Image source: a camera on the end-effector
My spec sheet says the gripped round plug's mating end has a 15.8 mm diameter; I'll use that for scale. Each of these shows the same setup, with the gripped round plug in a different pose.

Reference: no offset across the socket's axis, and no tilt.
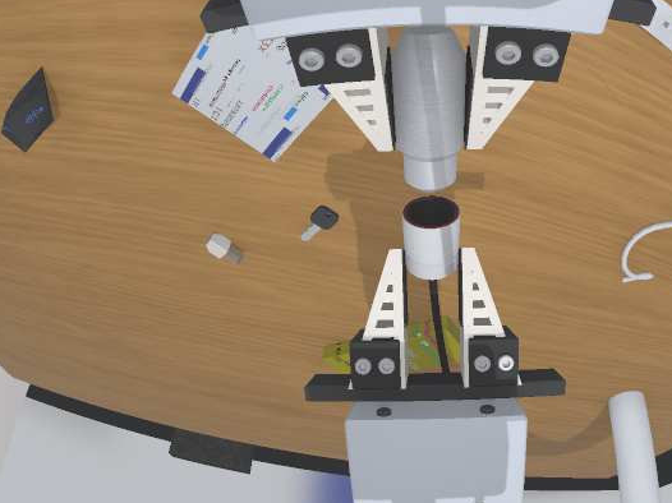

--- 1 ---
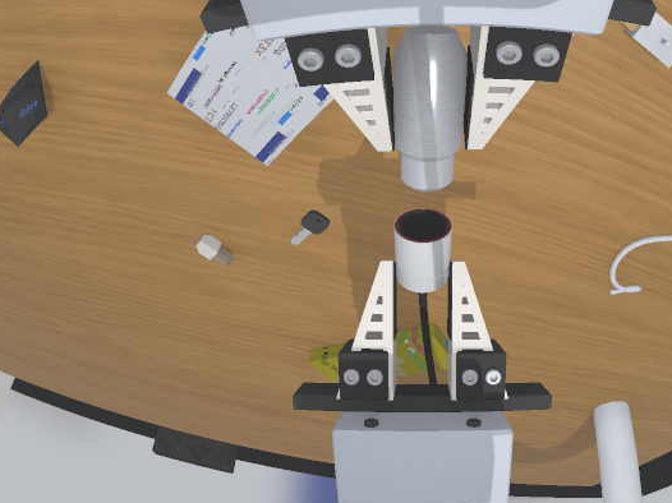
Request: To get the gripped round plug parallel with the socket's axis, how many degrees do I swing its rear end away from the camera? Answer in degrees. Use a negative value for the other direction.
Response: 0.0

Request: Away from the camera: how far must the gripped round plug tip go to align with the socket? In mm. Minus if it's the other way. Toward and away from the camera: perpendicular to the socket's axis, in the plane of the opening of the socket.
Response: -2.2

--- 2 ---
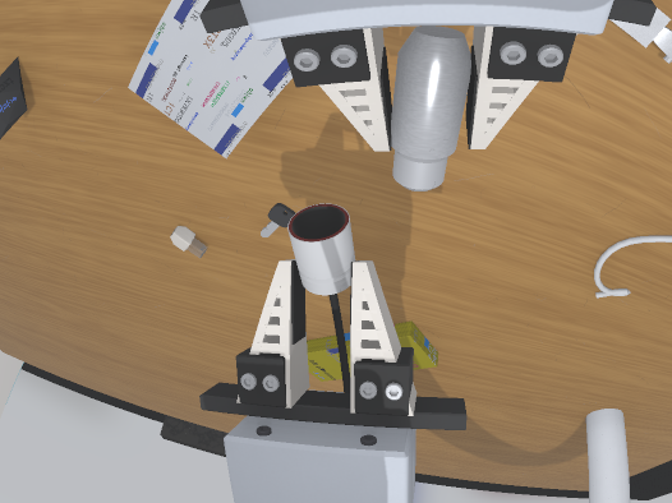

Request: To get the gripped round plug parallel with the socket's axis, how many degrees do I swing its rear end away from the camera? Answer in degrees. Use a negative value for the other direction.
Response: 2.5

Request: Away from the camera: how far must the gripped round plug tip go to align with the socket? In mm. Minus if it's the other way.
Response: -8.6

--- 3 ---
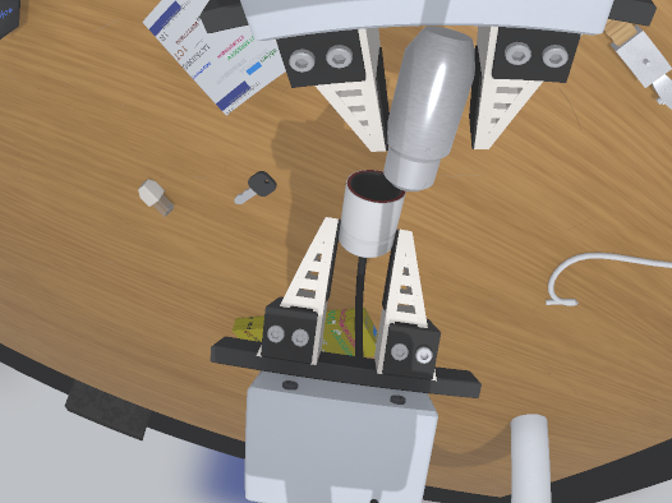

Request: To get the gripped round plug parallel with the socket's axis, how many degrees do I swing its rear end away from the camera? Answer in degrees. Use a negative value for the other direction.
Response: 0.0
